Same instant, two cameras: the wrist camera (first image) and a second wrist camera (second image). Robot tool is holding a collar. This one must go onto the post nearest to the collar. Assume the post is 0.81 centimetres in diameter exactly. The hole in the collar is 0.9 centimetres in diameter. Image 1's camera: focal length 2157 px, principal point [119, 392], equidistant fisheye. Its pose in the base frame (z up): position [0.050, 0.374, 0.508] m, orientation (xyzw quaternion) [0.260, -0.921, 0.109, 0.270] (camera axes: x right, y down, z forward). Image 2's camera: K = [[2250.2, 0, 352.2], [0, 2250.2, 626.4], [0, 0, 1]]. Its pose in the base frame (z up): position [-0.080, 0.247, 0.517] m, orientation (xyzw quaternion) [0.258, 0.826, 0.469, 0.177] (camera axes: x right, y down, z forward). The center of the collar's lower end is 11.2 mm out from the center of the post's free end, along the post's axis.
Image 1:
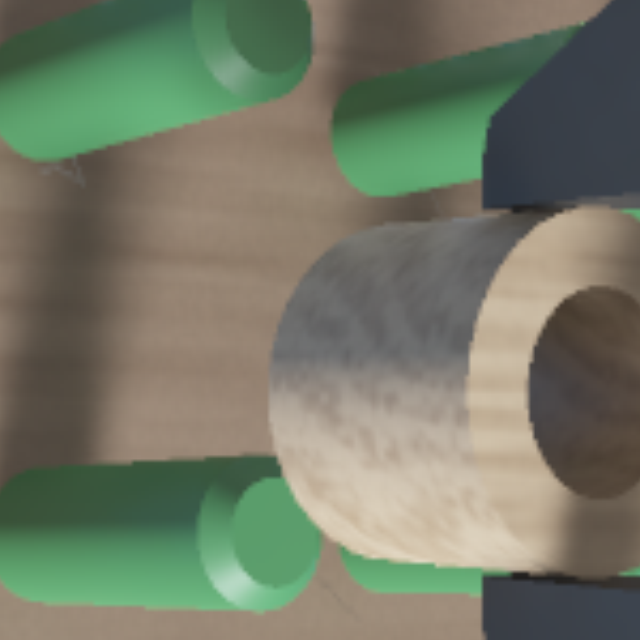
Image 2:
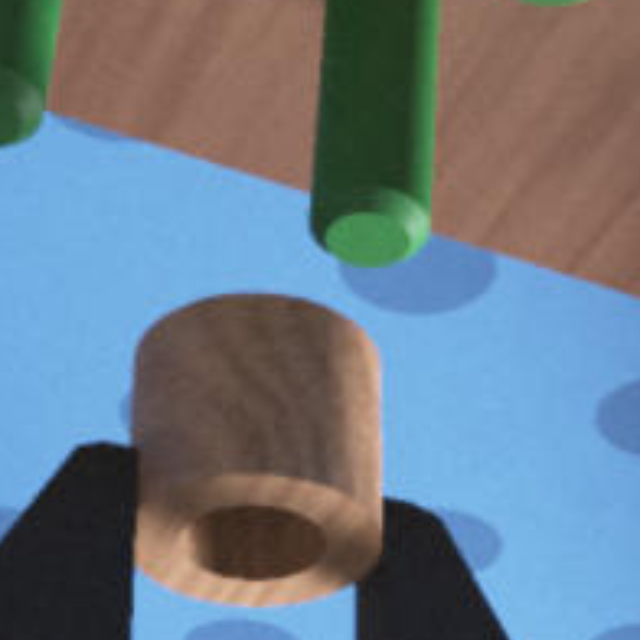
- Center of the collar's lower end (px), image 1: [396, 392]
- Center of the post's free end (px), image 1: [275, 532]
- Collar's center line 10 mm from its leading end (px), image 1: [547, 392]
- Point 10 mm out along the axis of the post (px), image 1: [404, 531]
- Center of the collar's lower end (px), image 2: [257, 363]
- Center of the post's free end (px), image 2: [368, 241]
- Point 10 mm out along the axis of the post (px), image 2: [360, 363]
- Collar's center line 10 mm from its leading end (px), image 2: [254, 498]
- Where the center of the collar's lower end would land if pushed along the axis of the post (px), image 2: [269, 226]
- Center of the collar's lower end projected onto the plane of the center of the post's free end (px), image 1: [251, 405]

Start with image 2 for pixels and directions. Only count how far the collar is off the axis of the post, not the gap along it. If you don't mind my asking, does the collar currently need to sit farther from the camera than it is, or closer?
farther

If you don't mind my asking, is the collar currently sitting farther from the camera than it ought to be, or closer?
closer

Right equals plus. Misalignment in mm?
-7 mm

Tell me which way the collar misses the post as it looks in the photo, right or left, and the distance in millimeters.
Left, 7 millimeters

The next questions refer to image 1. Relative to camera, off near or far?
Near

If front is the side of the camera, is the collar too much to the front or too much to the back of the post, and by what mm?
Too much to the front, 1 mm.
